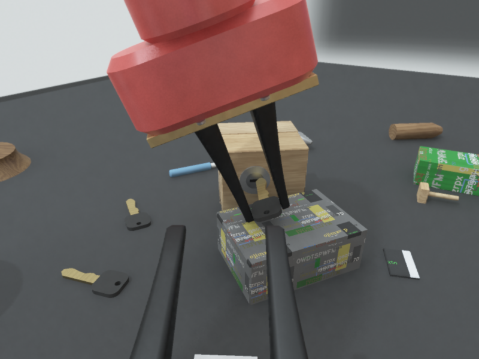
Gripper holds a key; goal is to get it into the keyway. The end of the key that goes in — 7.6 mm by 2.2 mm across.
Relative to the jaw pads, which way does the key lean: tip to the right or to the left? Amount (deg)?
8.0° right
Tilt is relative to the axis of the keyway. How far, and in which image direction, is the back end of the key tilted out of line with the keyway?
3.8° to the left
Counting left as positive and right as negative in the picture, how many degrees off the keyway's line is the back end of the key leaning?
3.8°
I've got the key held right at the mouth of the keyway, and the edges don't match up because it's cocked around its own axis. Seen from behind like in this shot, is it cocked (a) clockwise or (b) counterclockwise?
b
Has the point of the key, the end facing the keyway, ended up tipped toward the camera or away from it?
Toward the camera
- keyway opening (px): (254, 180)
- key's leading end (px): (260, 179)
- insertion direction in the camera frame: [-0.10, -0.47, 0.88]
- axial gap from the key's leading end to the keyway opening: 2.3 mm
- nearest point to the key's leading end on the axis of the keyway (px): (255, 182)
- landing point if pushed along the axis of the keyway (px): (260, 177)
